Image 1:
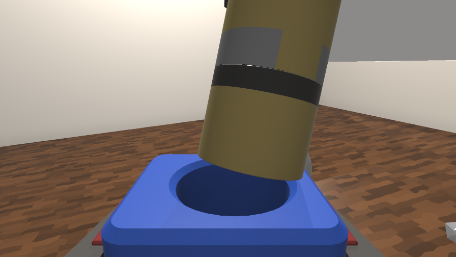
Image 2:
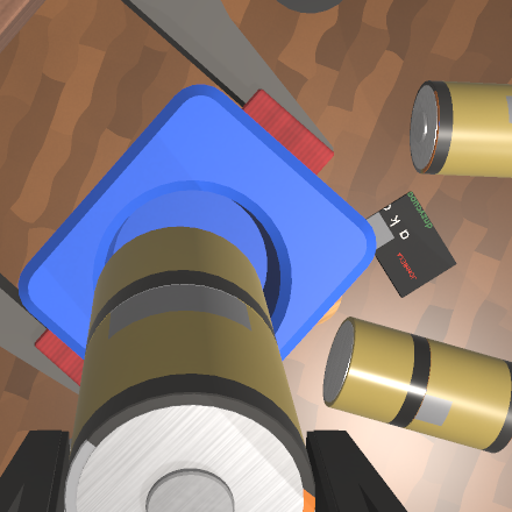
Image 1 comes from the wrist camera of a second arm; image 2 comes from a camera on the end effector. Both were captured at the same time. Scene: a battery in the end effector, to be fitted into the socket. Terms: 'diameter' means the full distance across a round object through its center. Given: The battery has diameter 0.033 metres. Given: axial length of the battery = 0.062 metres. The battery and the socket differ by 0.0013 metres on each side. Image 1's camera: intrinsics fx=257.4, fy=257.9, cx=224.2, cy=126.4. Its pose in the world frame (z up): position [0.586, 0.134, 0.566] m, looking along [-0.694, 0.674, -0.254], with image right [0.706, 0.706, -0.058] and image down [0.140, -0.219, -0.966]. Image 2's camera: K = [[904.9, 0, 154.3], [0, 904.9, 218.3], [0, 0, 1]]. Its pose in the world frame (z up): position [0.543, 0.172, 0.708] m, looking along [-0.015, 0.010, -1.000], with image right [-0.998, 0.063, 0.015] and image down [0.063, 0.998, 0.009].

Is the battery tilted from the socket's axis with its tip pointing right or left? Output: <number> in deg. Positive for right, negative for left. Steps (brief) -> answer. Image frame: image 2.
Tip at [178, 305]
50 mm back along its center line: [187, 455]
If it were straight, that would be at [179, 358]
The difference has a component of 7.6 px right
At about 7.12 px/mm, that's 7.6 / 7.12 = 1.1 mm
Its tail end leans asin(1.1 / 50) = 1° that way, so its tip points left
So: -1
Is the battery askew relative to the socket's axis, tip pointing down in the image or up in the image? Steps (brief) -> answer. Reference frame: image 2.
Tip at [178, 305]
50 mm back along its center line: [187, 455]
If it were straight, that would be at [179, 358]
The difference has a component of 100.4 px down in the image
At about 7.03 px/mm, that's 100.4 / 7.03 = 14.3 mm
Its tail end leans asin(14.3 / 50) = 17° that way, so its tip points up in the image
So: up
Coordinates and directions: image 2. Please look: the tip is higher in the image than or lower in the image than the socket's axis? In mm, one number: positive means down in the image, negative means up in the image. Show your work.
Tip at [178, 305], socket at [192, 279]
Gap along the axis ≈ 4.6 mm
Pushed straight in, it lands at [178, 302]
Its miss has a component of 22.2 px down in the image
Scale that way ≈ 5.0 px/mm
Offset = 22.2 / 5.0 = 4.4 mm
So: 4.4
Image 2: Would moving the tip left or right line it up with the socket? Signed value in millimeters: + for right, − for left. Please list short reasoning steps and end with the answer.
Tip at [178, 305], socket at [192, 279]
Gap along the axis ≈ 4.6 mm
Pushed straight in, it lands at [178, 302]
Its miss has a component of 13.7 px left
Scale that way ≈ 5.03 px/mm
Offset = 13.7 / 5.03 = 2.7 mm
So: 2.7
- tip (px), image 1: [248, 164]
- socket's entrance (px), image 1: [232, 179]
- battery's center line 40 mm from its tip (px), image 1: [275, 38]
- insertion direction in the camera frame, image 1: [0.00, 0.97, 0.25]
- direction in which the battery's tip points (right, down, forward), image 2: [0.00, -0.34, 0.94]
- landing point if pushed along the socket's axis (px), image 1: [248, 178]
